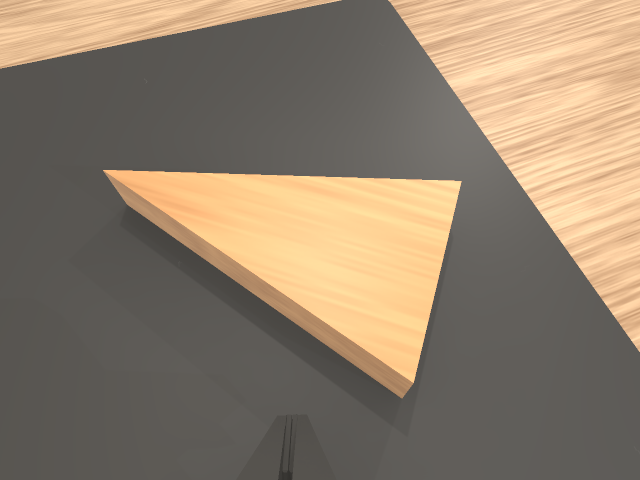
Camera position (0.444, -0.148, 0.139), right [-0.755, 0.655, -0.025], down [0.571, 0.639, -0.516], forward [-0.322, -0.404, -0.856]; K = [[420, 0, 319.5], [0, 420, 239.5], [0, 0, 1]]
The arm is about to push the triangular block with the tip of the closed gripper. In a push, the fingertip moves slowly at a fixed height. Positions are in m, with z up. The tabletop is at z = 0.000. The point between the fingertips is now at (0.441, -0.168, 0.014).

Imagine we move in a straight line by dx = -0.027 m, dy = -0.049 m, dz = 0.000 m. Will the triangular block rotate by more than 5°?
Yes
